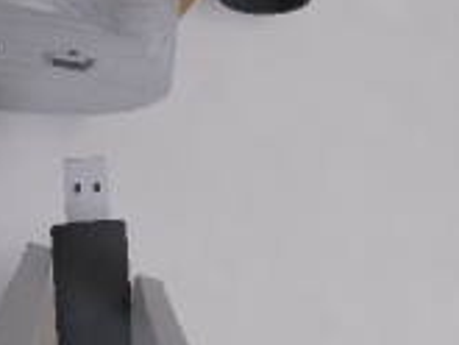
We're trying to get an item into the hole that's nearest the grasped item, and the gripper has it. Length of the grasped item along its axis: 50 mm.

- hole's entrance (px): [69, 62]
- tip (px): [83, 160]
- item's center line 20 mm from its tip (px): [90, 265]
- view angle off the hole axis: 73°
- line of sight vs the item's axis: 82°
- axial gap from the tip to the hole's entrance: 19.3 mm
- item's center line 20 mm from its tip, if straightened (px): [69, 264]
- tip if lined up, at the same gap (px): [55, 157]
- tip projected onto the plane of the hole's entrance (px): [96, 64]
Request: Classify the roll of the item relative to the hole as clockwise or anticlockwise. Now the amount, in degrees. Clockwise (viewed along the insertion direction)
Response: Can't tell exactly from this view: somewhere between 15° clockwise and 17° anticlockwise. A closer look or another angle would help.
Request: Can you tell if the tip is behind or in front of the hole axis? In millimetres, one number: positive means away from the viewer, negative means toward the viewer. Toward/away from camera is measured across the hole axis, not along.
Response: -1.0
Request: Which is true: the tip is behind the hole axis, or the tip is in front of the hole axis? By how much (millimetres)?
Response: in front, 1.0 mm
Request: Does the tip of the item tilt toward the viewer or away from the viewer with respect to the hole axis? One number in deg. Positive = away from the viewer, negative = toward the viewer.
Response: -1
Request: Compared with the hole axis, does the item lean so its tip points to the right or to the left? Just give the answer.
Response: left
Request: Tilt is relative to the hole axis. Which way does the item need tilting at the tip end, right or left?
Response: Right
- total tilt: 12°
